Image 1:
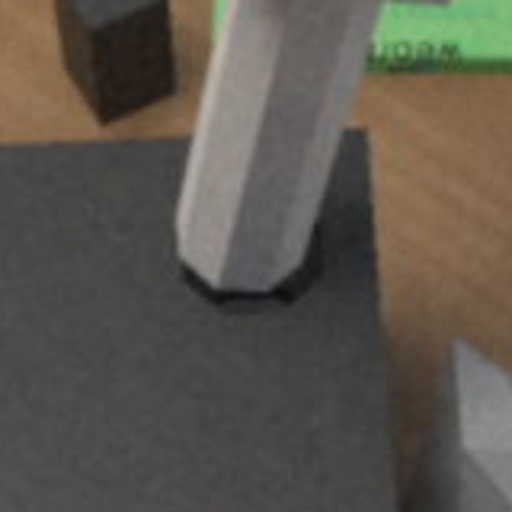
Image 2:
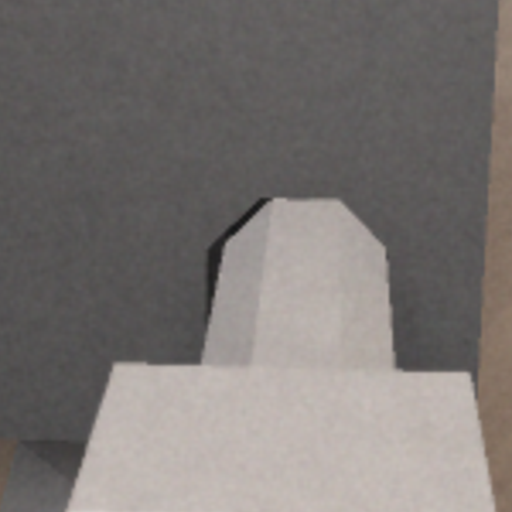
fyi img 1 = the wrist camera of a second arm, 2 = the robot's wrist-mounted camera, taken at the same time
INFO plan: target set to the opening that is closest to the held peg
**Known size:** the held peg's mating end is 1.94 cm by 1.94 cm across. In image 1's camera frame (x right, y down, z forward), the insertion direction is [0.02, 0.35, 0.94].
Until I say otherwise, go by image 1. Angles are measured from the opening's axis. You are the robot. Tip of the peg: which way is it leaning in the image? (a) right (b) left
b
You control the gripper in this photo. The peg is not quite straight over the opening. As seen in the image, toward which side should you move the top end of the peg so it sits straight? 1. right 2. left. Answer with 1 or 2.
2
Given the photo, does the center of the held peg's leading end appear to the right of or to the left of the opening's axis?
Left
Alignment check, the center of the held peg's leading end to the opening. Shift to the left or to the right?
Right
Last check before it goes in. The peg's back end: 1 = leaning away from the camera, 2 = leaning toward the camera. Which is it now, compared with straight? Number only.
1
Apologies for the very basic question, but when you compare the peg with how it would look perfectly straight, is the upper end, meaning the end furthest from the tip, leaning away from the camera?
Yes
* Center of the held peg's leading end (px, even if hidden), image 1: (238, 241)
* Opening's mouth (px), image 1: (251, 253)
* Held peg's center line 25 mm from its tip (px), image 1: (265, 140)
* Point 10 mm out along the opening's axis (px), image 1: (250, 216)
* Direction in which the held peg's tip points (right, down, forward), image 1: [-0.17, 0.38, 0.91]
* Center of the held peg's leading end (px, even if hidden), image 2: (304, 276)
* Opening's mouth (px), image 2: (296, 290)
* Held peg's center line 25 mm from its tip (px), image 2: (300, 345)
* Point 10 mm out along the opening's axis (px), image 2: (292, 301)
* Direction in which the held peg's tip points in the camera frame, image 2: [0.01, -0.47, 0.88]
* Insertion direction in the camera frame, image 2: [0.04, -0.30, 0.95]
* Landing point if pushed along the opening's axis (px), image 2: (305, 274)
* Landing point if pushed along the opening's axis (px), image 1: (238, 247)
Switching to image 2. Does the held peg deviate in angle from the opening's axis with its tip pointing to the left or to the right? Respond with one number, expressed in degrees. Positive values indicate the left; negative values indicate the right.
1
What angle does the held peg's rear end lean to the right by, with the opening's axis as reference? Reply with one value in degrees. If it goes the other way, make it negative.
1
